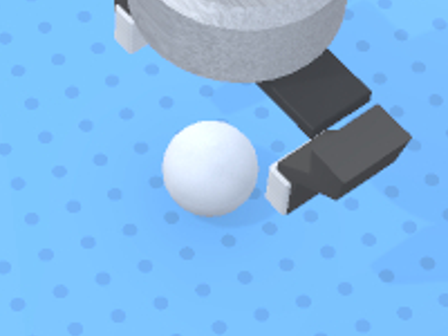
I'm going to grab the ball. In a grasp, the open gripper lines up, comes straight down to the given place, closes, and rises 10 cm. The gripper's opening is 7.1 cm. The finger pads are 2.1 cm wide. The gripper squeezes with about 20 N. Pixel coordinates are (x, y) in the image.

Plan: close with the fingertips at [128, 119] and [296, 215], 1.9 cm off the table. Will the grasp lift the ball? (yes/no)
yes
